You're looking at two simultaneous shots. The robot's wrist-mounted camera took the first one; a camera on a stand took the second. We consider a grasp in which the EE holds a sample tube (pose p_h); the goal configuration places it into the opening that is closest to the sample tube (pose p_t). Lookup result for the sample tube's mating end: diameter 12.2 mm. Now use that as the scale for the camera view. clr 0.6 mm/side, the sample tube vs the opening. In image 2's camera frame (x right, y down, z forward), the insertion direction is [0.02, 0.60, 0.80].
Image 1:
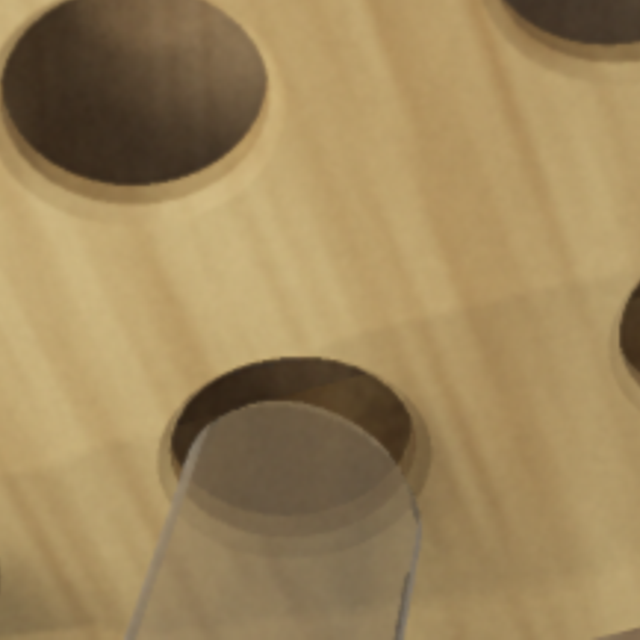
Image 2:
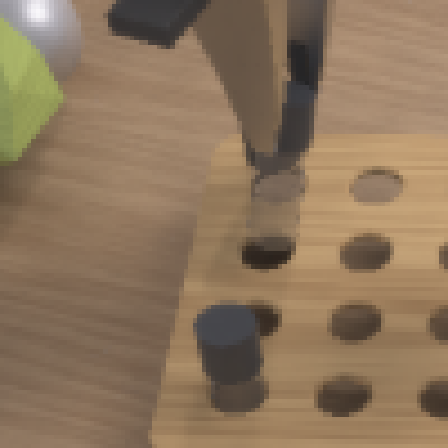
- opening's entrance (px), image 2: x=266, y=250
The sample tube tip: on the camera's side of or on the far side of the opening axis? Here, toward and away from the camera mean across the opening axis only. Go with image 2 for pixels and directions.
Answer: camera's side
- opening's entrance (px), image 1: x=294, y=460
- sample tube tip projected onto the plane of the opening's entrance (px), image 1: x=296, y=428
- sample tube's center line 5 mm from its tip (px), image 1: x=283, y=569
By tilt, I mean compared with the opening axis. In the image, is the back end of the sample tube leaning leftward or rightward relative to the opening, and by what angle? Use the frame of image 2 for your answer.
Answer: Rightward, 14°
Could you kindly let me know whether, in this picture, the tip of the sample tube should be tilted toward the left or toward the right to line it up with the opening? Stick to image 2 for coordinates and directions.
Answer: The tip should be tilted toward the right.
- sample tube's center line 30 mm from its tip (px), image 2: x=282, y=130
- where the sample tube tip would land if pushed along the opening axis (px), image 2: x=274, y=252
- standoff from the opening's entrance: 3.9 mm
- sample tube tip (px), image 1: x=304, y=491
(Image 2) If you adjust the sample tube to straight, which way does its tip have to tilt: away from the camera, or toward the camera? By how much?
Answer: Away from the camera, 12 degrees
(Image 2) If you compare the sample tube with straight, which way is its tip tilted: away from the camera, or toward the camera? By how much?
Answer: Toward the camera, 12 degrees
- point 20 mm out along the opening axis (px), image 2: x=255, y=188
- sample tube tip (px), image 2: x=272, y=240
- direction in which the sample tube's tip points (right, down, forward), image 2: [-0.17, 0.78, 0.61]
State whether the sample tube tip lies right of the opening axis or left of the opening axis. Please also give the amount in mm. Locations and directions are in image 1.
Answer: right, 0.3 mm
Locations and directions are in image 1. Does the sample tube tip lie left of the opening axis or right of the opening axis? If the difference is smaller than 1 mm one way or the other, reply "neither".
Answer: neither
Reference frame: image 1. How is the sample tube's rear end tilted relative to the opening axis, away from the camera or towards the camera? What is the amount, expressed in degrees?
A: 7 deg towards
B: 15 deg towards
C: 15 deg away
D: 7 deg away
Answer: A
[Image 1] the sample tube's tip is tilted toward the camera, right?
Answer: no
